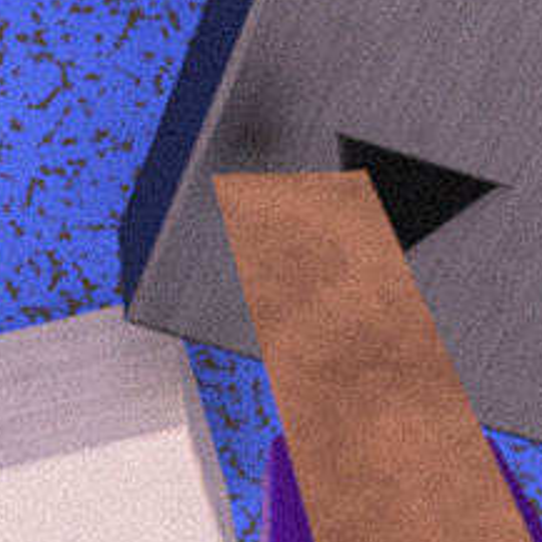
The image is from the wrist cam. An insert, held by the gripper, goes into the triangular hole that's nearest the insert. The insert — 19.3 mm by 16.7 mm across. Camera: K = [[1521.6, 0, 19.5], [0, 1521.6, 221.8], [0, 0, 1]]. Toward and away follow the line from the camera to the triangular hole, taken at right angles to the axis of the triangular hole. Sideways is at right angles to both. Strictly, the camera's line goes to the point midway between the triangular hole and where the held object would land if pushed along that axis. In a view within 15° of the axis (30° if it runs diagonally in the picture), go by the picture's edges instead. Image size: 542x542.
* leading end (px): [284, 211]
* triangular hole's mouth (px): [402, 207]
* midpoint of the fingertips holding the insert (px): [374, 451]
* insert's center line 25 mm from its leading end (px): [325, 329]
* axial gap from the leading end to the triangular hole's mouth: 13.5 mm
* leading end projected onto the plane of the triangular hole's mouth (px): [270, 168]
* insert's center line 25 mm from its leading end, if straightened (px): [314, 305]
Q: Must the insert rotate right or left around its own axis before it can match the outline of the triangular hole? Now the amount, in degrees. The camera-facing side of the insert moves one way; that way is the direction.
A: 18° right
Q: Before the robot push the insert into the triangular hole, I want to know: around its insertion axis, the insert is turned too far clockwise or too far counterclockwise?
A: Too far counterclockwise
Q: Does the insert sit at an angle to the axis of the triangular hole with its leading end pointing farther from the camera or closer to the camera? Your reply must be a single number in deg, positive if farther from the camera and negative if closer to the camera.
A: -8
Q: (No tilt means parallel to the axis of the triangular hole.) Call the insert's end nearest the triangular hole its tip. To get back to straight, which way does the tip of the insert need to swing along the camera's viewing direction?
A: Away from the camera
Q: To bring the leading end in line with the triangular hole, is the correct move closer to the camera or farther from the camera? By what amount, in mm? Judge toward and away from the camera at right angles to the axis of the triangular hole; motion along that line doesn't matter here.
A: 12.7 mm farther
